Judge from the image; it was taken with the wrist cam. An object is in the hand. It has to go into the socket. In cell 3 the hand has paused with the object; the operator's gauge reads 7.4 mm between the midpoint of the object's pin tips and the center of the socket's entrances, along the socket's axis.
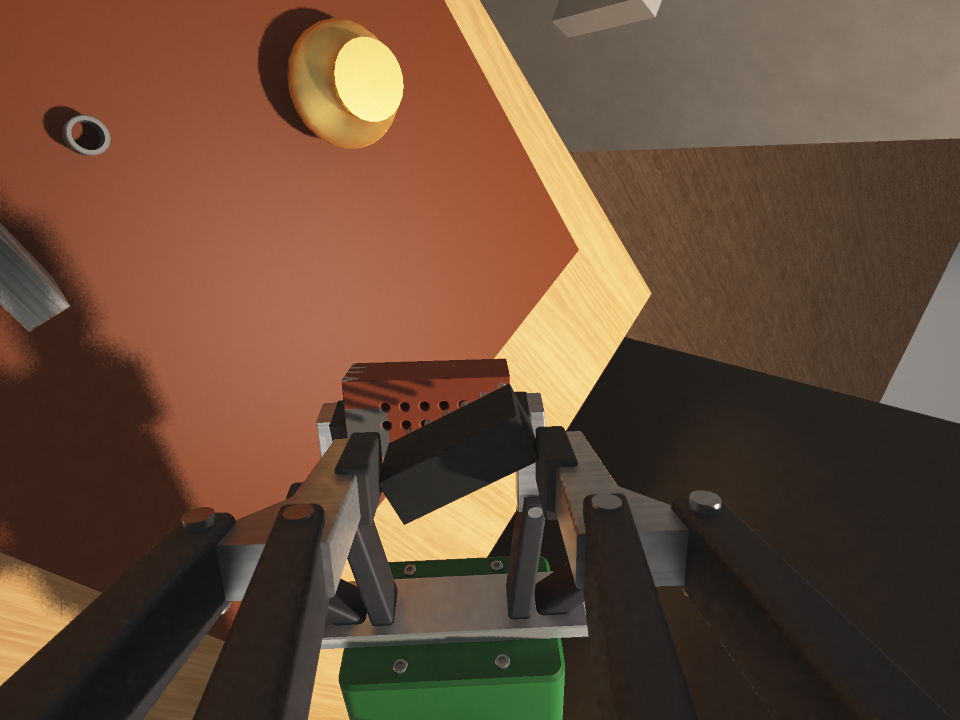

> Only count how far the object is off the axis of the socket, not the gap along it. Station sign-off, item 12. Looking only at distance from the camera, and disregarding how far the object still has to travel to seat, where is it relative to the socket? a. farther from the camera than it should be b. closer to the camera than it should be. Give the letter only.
b
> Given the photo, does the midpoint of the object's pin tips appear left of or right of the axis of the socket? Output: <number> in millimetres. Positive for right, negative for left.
+6.7
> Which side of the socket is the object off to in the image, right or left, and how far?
Right, 6.7 mm
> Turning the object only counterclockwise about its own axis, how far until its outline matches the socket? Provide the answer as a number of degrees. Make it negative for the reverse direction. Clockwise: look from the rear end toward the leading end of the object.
-26.0
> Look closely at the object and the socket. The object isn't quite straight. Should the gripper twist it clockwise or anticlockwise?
clockwise
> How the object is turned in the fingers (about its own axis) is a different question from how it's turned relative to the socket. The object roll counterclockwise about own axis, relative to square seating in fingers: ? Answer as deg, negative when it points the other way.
+26.0
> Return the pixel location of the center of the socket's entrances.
(434, 415)
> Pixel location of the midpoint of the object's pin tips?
(460, 417)
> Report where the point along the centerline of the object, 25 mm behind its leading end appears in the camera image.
(458, 463)
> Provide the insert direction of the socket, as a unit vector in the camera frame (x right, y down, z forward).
[-0.02, -0.28, 0.96]
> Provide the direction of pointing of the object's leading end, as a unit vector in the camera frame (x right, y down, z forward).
[-0.02, -0.28, 0.96]
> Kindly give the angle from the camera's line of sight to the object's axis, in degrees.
22.1°
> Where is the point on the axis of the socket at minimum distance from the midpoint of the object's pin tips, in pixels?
(432, 426)
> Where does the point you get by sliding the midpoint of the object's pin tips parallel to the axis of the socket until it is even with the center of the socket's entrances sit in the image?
(461, 406)
